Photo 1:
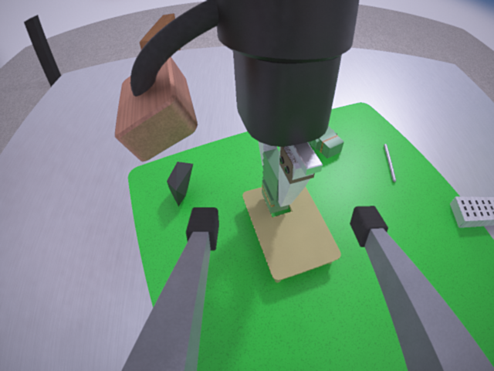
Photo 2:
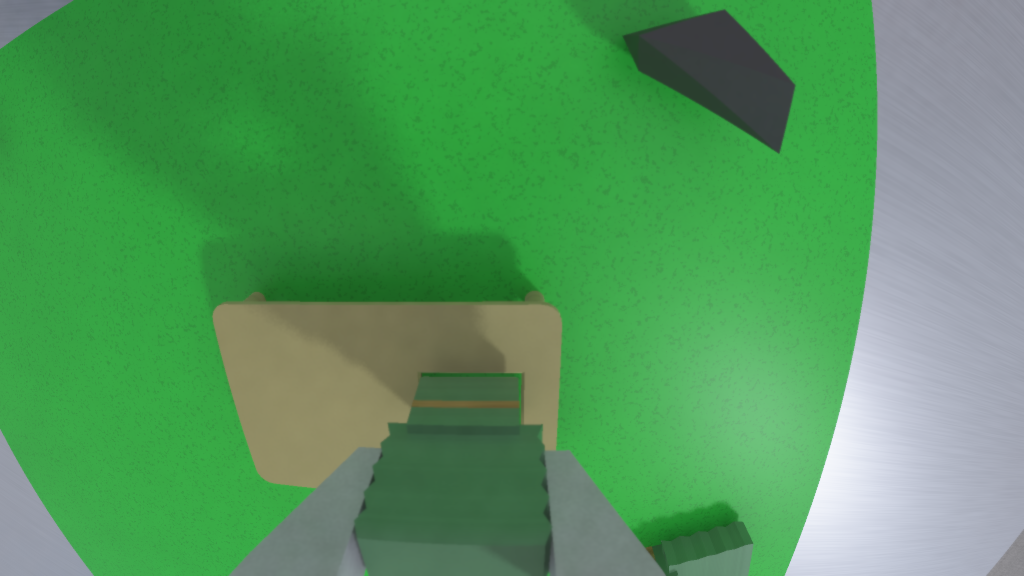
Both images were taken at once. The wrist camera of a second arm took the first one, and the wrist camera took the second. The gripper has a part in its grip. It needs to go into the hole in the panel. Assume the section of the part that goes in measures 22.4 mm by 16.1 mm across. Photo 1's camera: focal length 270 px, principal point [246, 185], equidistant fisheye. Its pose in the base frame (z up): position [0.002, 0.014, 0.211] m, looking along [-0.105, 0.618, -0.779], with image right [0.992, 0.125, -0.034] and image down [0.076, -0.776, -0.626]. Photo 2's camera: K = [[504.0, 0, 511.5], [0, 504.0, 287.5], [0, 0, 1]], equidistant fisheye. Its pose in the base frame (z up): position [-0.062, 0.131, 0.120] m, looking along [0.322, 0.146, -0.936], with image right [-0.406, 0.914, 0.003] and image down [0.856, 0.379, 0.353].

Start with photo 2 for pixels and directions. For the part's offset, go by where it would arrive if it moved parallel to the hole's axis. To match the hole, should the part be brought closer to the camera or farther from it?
Farther
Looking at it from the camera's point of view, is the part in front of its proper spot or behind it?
front
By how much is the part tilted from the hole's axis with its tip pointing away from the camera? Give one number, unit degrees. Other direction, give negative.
0
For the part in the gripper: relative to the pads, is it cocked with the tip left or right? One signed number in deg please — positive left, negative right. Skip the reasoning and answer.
0
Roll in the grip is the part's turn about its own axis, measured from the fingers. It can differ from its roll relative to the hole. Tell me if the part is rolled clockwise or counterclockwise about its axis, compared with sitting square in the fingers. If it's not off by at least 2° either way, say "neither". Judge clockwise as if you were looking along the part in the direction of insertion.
neither
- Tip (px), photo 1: [274, 201]
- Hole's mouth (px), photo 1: [277, 203]
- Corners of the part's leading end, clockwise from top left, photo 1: [262, 194], [278, 190], [287, 208], [270, 213]
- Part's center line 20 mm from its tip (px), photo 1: [275, 187]
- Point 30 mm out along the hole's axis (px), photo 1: [279, 181]
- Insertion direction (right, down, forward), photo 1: [0.03, 0.63, 0.78]
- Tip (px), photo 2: [470, 404]
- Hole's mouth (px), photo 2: [471, 405]
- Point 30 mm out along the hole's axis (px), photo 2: [462, 489]
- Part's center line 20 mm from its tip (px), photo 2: [464, 458]
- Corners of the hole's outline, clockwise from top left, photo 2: [420, 373], [521, 374], [521, 434], [426, 433]
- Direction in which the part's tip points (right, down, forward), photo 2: [0.00, -0.35, 0.94]
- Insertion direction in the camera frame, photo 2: [0.00, -0.35, 0.94]
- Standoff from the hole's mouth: 3.5 mm
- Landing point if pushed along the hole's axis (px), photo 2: [471, 396]
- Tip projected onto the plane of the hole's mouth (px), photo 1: [274, 203]
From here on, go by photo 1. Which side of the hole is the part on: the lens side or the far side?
the lens side
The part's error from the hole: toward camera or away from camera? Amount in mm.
Toward camera, 1.0 mm.
